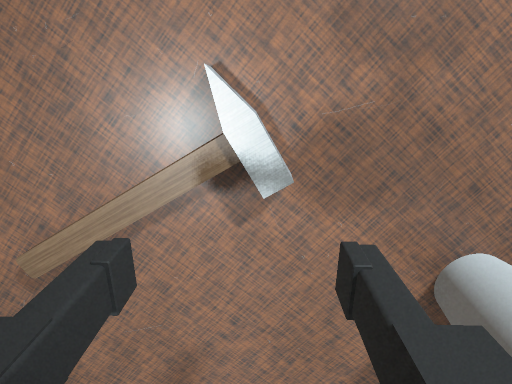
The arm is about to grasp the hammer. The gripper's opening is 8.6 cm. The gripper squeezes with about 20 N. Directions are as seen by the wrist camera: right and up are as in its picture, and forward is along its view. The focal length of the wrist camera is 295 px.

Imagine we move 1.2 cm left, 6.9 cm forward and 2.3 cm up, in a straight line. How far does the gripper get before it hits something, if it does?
All the way
